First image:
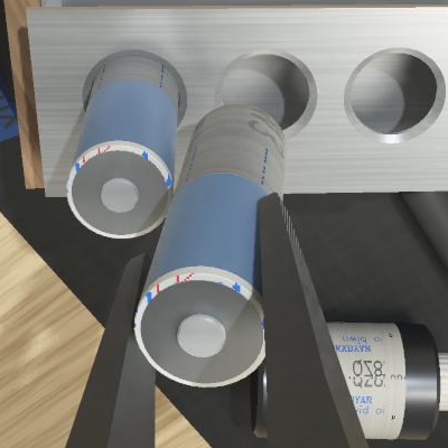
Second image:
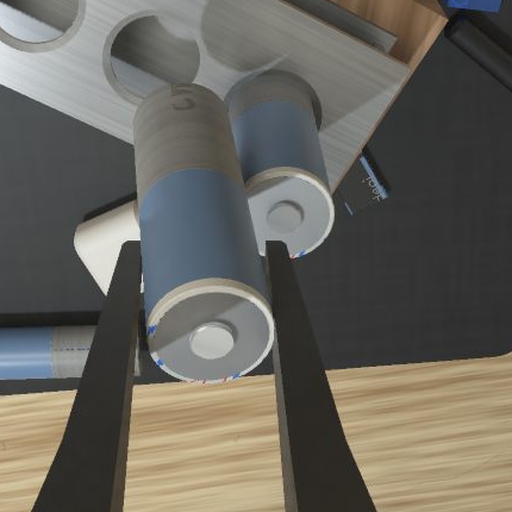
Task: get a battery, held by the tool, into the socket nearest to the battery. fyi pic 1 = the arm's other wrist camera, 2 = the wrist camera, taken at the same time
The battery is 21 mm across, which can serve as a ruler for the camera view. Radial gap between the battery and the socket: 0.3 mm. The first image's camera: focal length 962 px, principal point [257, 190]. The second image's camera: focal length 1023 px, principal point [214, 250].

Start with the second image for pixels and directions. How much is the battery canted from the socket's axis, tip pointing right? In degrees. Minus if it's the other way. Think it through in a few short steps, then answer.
Tip at [181, 124]
50 mm back along its center line: [201, 263]
If it were straight, that would be at [175, 246]
The difference has a component of 27.0 px right
At about 5.65 px/mm, that's 27.0 / 5.65 = 4.8 mm
Its rear end leans asin(4.8 / 50) = 6° that way, so its tip points left
Answer: -6
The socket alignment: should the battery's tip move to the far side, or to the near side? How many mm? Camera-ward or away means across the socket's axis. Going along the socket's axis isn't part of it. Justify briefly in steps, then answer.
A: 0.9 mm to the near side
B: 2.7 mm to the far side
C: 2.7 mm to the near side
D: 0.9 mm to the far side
The second image: tip at [181, 124], socket at [155, 61]
The first image: tip at [238, 148], socket at [265, 97]
Let g be the gap along the axis, d the offset away from the second image's camera, and s the offset to the right in the second image
s ≈ 7.0 mm
In the second image it looks 12.8 mm out along the axis: 0.37 g + 0.93 d - 0.04 s = 12.8
In the first image it looks 9.9 mm out along the axis: 0.38 g - 0.9 d + 0.21 s = 9.9
Solving: g = 28.6 mm, d = 2.7 mm
Answer: C
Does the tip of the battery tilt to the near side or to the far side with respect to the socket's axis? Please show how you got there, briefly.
Tip at [181, 124]
50 mm back along its center line: [201, 263]
If it were straight, that would be at [175, 246]
The difference has a component of 16.1 px to the far side
At about 4.78 px/mm, that's 16.1 / 4.78 = 3.4 mm
Its rear end leans asin(3.4 / 50) = 4° that way, so its tip points to the near side
Answer: Near side
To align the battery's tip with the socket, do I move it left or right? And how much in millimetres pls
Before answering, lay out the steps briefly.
Tip at [181, 124], socket at [155, 61]
Gap along the axis ≈ 28.3 mm
Pushed straight in, it lands at [183, 74]
Its miss has a component of 29.4 px right
Scale that way ≈ 4.18 px/mm
Offset = 29.4 / 4.18 = 7.0 mm
Answer: Left, 7.0 mm
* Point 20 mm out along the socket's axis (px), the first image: [271, 131]
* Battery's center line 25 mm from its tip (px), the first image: [228, 200]
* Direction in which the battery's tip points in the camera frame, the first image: [0.06, -0.44, 0.89]
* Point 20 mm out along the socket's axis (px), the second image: [151, 95]
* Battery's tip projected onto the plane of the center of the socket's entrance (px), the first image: [234, 98]
